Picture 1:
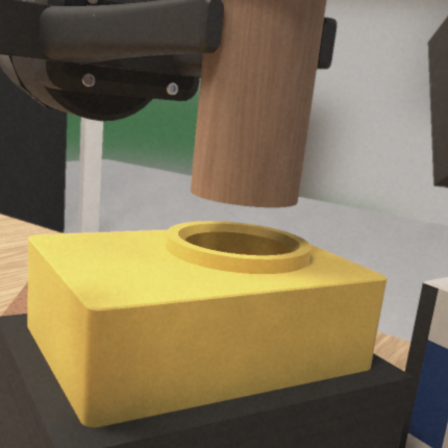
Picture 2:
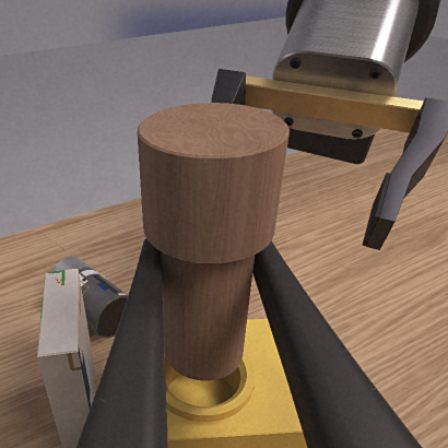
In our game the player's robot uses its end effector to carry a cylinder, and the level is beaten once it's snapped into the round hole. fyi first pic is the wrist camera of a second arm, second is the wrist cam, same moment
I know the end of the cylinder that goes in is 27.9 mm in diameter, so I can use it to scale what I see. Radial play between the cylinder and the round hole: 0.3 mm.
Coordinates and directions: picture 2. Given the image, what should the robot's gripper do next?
It's lined up and straight, so push it straight in.
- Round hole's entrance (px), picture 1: (238,238)
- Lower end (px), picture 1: (243,196)
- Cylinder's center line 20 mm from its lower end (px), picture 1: (253,117)
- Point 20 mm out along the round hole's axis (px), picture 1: (247,162)
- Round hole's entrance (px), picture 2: (202,370)
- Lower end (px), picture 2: (203,349)
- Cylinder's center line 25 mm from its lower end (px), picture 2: (205,295)
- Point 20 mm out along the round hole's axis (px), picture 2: (204,332)
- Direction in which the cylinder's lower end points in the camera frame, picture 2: [0.03, 0.80, 0.60]
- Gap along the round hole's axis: 11.3 mm
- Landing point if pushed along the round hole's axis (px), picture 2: (202,370)
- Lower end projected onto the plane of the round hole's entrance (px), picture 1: (239,238)
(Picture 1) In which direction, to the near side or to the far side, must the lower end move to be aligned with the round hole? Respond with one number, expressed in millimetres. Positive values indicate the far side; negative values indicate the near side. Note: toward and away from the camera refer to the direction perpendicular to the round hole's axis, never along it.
0.2
